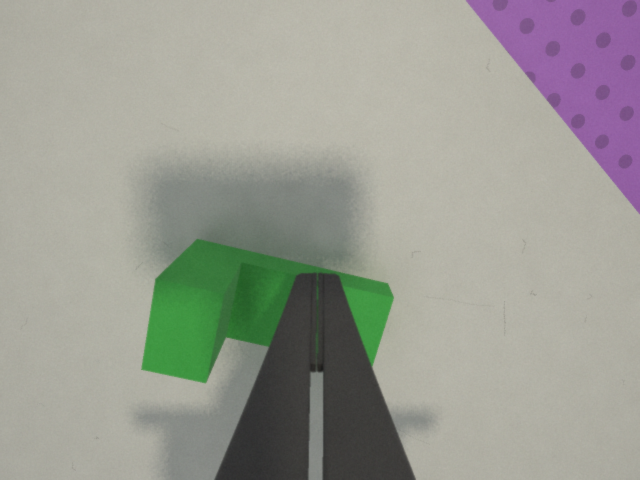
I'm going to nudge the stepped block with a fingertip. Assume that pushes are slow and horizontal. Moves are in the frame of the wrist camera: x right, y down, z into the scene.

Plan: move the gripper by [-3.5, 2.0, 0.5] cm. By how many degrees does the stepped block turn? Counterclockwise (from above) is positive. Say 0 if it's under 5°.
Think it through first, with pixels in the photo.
The push goes from [317, 277] to [210, 335].
In the photo, it goes mostly left.
The center of mass is at [256, 306]. Projected to the push's height, it's at [245, 339].
The push's line passes above the center of mass.
Pushing left, above the center of mass, turns it counterclockwise.
Answer: 9

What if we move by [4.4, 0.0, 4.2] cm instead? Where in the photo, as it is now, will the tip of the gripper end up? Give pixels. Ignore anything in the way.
[424, 268]

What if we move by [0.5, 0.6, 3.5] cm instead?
[331, 285]
